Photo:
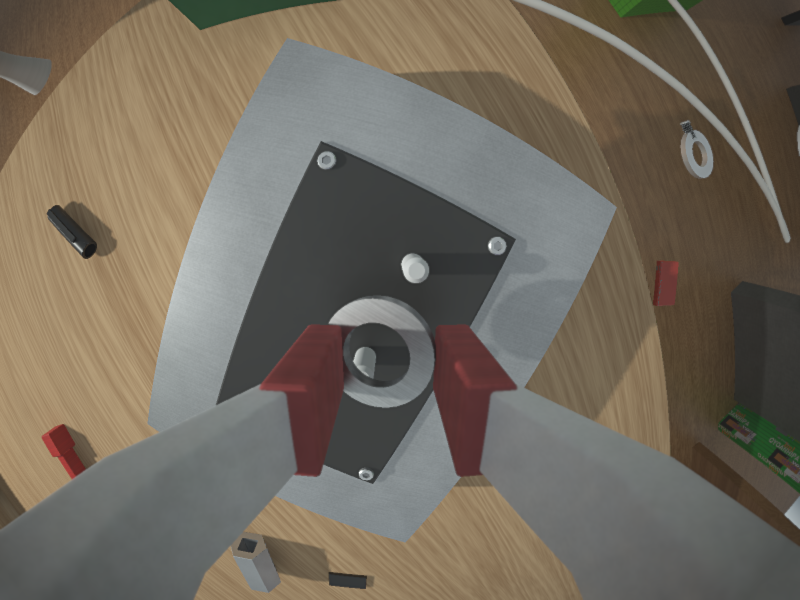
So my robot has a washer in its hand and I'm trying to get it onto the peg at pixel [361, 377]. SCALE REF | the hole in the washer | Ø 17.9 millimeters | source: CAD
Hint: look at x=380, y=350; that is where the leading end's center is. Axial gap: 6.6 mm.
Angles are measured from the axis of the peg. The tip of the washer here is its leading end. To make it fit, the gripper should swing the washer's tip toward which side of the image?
Left
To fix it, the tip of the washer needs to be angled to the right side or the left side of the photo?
It needs to be angled to the left side.
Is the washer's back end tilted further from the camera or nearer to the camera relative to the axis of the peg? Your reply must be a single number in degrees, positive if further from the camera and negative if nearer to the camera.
+4
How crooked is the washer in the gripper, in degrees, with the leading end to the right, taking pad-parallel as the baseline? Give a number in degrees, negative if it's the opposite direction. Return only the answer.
+16
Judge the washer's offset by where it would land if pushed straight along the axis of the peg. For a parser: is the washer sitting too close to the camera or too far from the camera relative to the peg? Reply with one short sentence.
It is too close to the camera.
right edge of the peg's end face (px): x=368, y=379
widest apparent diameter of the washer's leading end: 112 px
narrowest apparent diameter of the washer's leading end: 99 px
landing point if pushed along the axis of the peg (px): x=381, y=342
